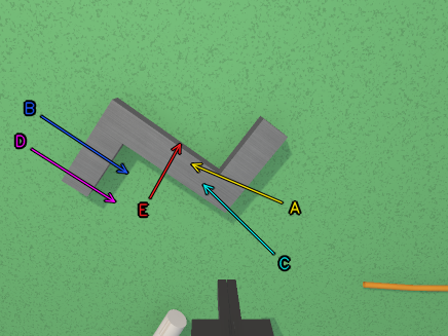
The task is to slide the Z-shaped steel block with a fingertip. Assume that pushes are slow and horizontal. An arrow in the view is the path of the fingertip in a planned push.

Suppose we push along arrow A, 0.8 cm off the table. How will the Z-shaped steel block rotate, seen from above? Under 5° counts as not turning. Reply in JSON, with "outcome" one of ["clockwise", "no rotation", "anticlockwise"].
{"outcome": "no rotation"}
